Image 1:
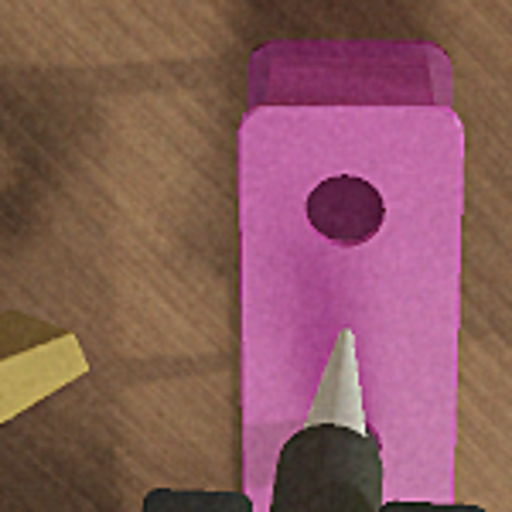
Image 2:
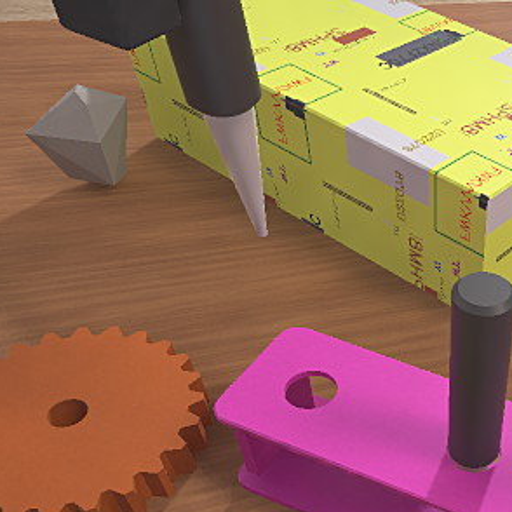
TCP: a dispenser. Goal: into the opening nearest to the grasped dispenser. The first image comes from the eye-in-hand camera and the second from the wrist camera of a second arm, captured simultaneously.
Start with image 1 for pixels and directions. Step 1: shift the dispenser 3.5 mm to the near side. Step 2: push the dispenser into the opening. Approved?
No. That move goes the wrong way. Swing the dispenser's back end 4° right, pivoting on its tip. Shift the dispenser 3.5 mm to the far side. Then guide it straight in.
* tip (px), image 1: [345, 334]
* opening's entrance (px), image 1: [344, 211]
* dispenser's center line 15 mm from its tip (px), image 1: [336, 417]
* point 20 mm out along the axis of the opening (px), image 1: [345, 290]
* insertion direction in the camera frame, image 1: [0.02, -0.29, 0.96]
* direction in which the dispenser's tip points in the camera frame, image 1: [0.08, -0.29, 0.95]
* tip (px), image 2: [262, 234]
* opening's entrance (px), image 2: [310, 389]
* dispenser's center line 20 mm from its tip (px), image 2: [230, 117]
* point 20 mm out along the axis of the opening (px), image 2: [295, 313]
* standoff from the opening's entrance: 35.3 mm
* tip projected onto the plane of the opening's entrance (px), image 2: [295, 383]
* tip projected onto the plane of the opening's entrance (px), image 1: [345, 186]
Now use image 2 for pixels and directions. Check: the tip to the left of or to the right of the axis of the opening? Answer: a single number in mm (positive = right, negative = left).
-2.6
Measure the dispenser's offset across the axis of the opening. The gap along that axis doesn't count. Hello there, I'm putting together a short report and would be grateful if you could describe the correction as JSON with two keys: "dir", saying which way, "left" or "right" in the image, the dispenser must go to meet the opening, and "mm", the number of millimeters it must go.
{"dir": "right", "mm": 2.6}
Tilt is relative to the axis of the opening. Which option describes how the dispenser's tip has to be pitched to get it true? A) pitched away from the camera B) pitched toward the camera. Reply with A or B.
B
